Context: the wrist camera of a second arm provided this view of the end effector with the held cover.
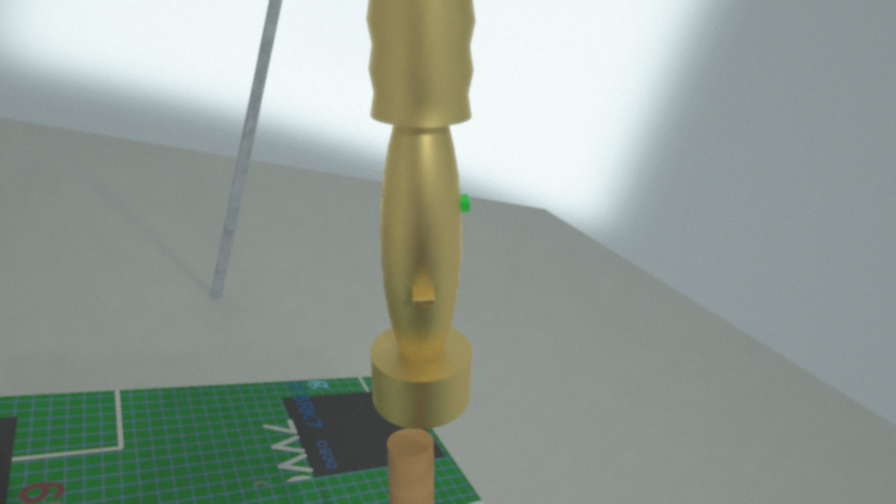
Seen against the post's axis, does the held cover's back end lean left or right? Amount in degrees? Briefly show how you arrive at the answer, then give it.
Leading end at (421, 395)
50 mm back along its center line: (421, 20)
If it were straight, that would be at (415, 21)
The difference has a component of 4.6 px right
At about 9.02 px/mm, that's 4.6 / 9.02 = 0.5 mm
Its back end leans asin(0.5 / 50) = 1° that way, so its leading end points left
So: 1° right
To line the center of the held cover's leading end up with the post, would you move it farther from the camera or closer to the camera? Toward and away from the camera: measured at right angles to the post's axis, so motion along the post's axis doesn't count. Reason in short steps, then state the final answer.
Leading end at (421, 395), post at (410, 441)
Gap along the axis ≈ 6.9 mm
Pushed straight on, it lands at (422, 437)
Its miss has a component of 4.4 px farther from the camera
Scale that way ≈ 4.19 px/mm
Offset = 4.4 / 4.19 = 1.1 mm
So: Closer
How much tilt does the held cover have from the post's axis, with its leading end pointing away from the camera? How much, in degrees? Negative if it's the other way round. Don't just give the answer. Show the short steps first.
If it were straight, the held cover would be seen about 58° from end-on
It's seen about 49° from end-on
Its back end leans 58 - 49 = 9° closer to the camera, so its leading end points farther from the camera
So: 9
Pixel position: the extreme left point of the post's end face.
(387, 442)
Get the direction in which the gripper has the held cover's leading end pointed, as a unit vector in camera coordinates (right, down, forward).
[-0.02, 0.90, 0.44]
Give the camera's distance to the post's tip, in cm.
8.7 cm
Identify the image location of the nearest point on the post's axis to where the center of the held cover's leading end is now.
(409, 400)
